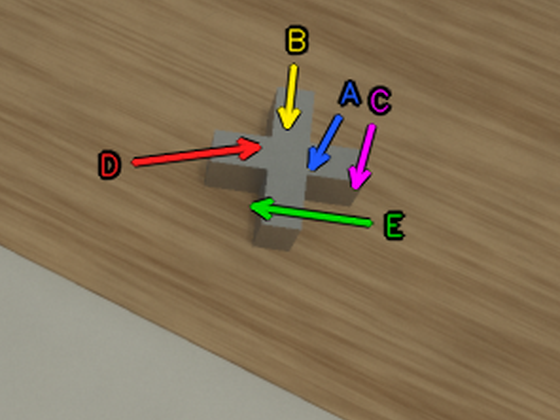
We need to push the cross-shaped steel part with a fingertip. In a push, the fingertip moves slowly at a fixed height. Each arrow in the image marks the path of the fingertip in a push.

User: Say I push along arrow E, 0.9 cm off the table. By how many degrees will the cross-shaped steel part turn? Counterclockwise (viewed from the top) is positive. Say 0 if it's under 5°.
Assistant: -35
